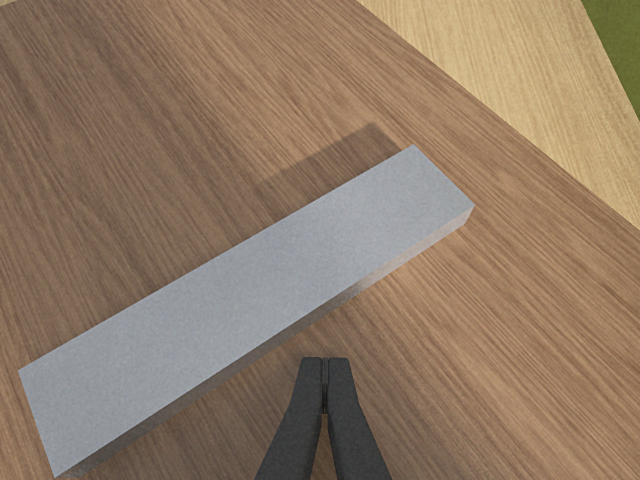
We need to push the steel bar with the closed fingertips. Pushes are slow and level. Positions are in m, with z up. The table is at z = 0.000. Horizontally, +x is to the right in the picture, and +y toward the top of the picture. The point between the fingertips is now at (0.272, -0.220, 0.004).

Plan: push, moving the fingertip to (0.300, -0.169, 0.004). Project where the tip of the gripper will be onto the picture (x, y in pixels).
(397, 238)

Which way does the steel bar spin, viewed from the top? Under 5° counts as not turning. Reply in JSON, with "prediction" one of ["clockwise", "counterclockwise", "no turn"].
{"prediction": "counterclockwise"}
